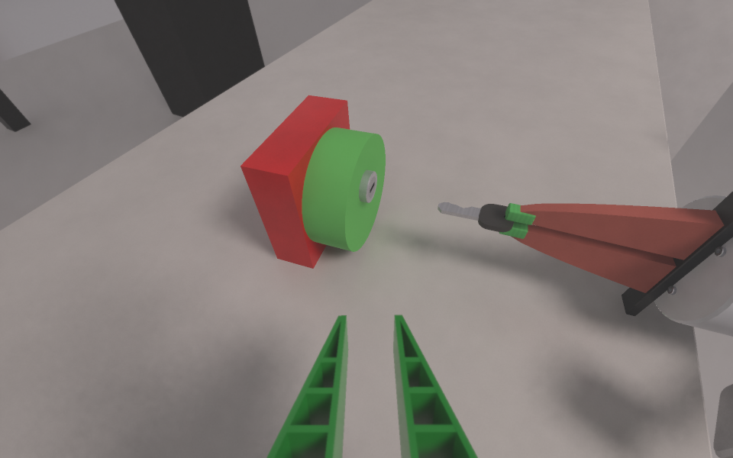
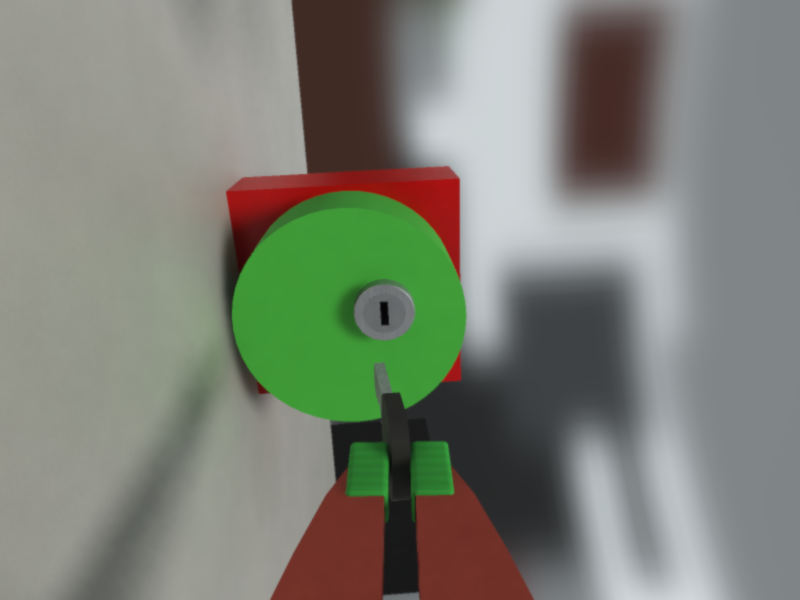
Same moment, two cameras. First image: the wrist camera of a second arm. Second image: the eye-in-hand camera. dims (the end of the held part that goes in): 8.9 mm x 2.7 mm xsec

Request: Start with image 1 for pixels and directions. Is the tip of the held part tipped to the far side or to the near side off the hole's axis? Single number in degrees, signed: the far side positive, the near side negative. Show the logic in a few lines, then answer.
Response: If it were straight, the held part would be seen about 86° from end-on
It's seen about 80° from end-on
Its tail end leans 86 - 80 = 6° to the near side, so its tip points to the far side
Final answer: +6
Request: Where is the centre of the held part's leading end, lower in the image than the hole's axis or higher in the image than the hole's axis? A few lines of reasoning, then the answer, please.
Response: Tip at [438, 206], hole at [372, 187]
Gap along the axis ≈ 45.2 mm
Pushed straight in, it lands at [371, 192]
Its miss has a component of 5.1 px toward the bottom of the picture
Scale that way ≈ 1.5 px/mm
Offset = 5.1 / 1.5 = 3.4 mm
Final answer: lower
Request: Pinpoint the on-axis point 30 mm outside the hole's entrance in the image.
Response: [416, 196]
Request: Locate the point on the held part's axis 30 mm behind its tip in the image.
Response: [487, 215]
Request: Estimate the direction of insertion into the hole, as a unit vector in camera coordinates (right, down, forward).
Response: [-0.94, -0.22, 0.25]
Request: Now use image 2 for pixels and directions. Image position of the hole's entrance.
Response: [384, 313]
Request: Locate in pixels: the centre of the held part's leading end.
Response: [378, 373]
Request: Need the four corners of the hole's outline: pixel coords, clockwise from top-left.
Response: [379, 301], [387, 301], [389, 325], [381, 325]
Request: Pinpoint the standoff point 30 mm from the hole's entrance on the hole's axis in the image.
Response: [387, 353]
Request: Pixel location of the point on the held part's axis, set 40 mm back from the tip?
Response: [398, 457]
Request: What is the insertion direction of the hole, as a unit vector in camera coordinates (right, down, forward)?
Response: [-0.05, -0.37, 0.93]
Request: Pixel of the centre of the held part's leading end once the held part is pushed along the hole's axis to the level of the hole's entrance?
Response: [376, 308]
